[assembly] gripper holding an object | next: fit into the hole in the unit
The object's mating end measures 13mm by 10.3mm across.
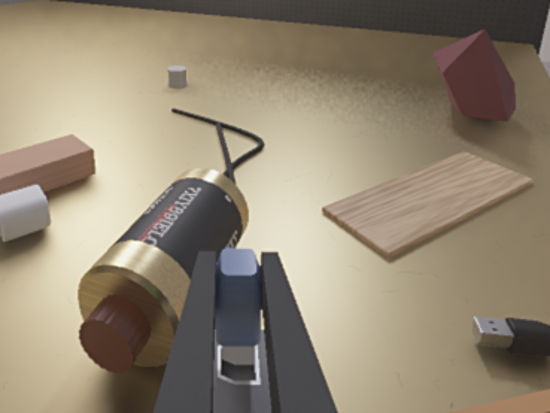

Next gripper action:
It's lined up and straight, so slide it straight in.

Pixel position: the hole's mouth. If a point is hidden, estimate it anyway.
x=238, y=361

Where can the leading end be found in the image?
x=237, y=346

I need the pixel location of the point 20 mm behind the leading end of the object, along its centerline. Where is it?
x=238, y=296

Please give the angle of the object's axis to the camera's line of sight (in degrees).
41

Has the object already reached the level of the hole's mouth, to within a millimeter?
no

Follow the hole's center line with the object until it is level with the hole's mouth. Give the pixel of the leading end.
x=237, y=360

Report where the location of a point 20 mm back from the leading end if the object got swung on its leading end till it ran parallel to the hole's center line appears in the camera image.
x=238, y=296
